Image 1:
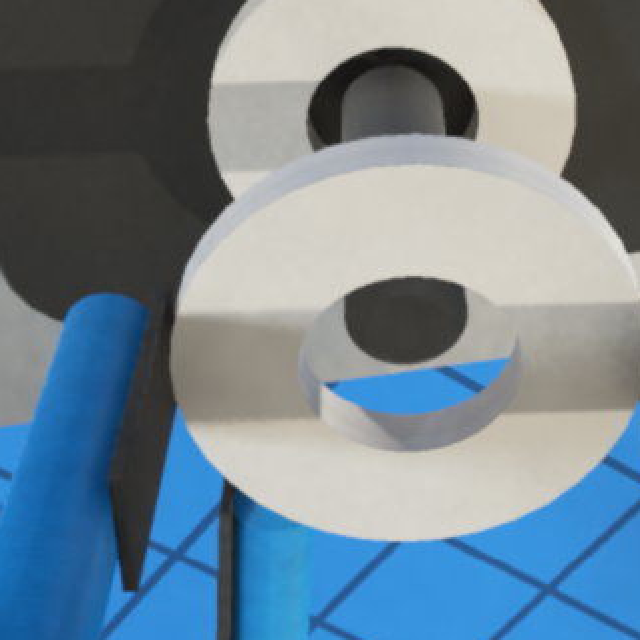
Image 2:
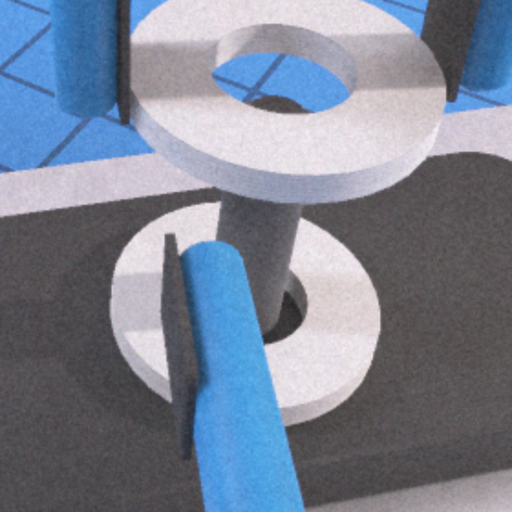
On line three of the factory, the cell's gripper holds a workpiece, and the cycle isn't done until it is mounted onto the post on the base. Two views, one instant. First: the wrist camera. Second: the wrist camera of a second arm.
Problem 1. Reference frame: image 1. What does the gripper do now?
It's lined up and straight, so slide it straight on.
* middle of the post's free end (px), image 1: (407, 329)
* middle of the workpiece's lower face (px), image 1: (408, 331)
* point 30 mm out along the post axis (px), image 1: (426, 615)
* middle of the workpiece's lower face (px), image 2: (277, 96)
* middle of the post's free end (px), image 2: (277, 113)
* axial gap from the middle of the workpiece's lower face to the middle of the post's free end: 2 mm
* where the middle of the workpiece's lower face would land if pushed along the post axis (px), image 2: (276, 107)
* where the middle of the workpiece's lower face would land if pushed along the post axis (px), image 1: (407, 318)
